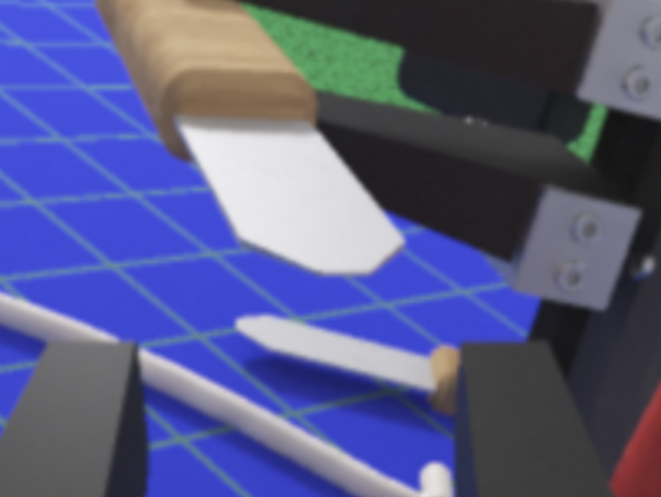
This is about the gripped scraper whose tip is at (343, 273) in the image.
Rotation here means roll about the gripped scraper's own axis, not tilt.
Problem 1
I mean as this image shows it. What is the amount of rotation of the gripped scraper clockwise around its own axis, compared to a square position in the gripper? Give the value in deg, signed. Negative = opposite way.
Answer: -10
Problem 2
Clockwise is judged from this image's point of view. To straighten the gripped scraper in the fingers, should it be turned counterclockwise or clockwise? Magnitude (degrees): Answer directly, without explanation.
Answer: clockwise, 10°
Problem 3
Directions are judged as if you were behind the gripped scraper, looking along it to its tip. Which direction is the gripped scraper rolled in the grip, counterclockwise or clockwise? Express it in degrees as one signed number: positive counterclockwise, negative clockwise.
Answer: -10
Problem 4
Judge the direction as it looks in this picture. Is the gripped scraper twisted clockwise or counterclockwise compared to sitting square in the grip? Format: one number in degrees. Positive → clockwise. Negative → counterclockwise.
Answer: -10
